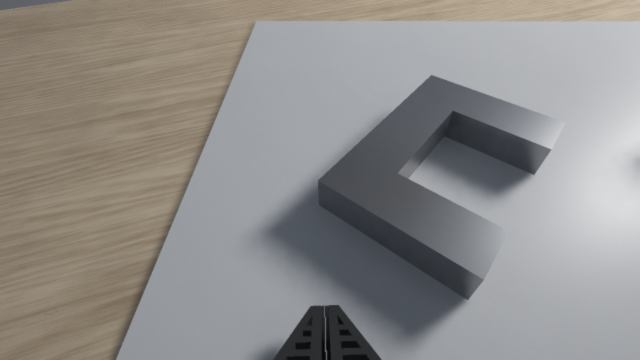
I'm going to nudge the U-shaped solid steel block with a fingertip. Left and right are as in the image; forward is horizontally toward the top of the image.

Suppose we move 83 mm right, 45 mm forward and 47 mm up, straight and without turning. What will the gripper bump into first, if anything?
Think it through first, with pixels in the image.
Path of the gripper's tip: (325, 318) to (538, 153)
Height above the table: 8 mm to 55 mm
Nothing is in the way.
Answer: Nothing
